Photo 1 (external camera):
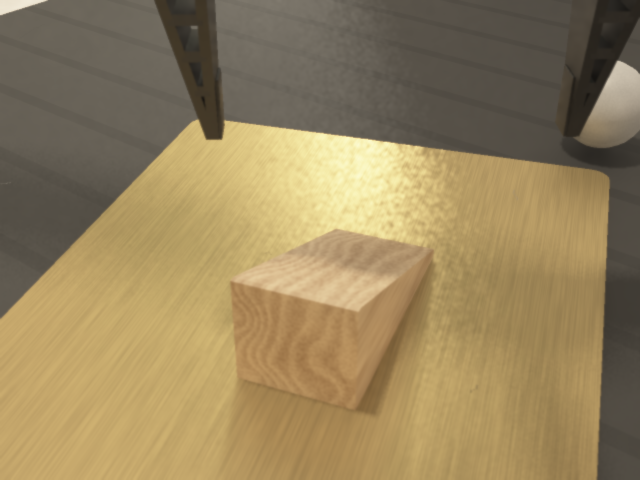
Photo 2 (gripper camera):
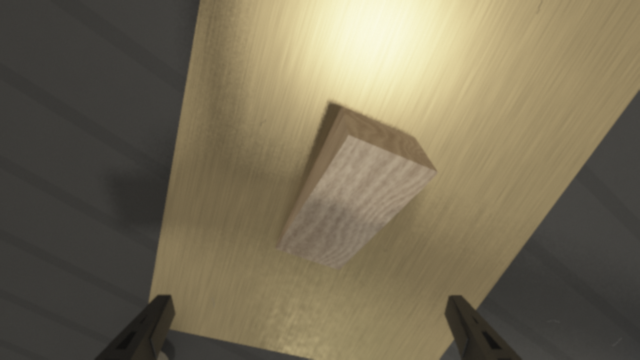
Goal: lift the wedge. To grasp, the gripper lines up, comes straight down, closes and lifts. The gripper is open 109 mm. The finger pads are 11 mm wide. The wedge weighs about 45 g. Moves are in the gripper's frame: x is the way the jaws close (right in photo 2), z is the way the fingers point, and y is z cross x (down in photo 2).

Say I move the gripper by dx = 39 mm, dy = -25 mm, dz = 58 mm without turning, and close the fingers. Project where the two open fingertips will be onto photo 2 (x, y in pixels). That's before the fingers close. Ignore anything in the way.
(281, 179) and (494, 181)

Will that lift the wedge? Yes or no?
Yes
